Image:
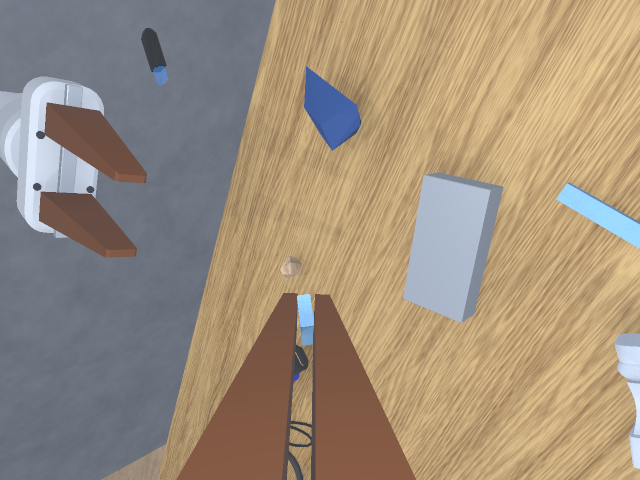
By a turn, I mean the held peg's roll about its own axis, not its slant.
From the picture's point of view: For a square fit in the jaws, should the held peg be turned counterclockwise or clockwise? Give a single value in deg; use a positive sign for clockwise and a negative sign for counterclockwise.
10
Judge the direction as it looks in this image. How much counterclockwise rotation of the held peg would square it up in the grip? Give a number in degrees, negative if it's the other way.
-10
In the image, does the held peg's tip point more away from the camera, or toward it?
away
